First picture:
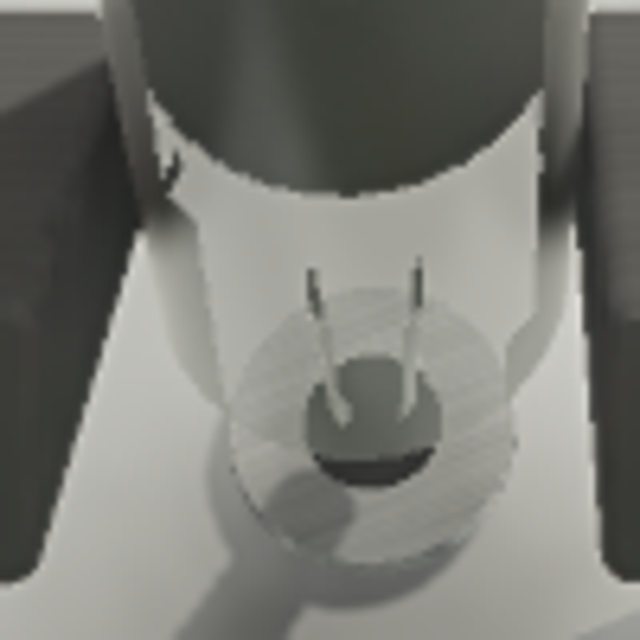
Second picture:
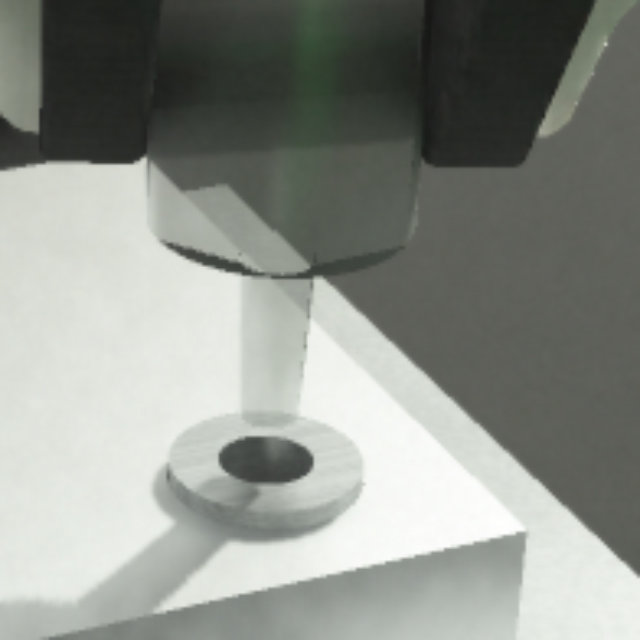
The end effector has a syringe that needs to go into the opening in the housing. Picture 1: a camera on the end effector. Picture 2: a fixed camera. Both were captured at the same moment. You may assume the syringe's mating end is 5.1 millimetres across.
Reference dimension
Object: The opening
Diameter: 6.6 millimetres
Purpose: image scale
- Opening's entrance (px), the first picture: (372, 421)
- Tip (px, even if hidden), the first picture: (371, 390)
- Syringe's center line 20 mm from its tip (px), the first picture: (360, 205)
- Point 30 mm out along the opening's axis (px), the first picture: (354, 139)
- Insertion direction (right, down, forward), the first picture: [-0.03, 0.60, 0.80]
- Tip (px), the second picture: (268, 413)
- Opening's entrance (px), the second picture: (266, 459)
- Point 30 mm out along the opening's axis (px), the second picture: (287, 55)
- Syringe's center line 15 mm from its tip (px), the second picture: (279, 215)
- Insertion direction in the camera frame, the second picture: [0.00, 0.85, 0.52]
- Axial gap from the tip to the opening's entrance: 0.36 cm
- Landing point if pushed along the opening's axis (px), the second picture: (266, 459)
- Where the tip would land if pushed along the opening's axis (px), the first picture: (373, 419)
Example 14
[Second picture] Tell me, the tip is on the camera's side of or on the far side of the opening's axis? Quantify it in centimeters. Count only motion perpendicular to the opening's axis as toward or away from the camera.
0.01 cm to the far side
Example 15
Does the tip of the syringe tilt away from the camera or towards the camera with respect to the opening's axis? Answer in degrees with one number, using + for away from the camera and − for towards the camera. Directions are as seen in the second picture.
0
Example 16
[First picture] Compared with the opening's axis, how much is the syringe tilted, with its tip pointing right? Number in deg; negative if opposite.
0
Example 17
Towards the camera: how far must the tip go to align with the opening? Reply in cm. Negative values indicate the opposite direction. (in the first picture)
0.01
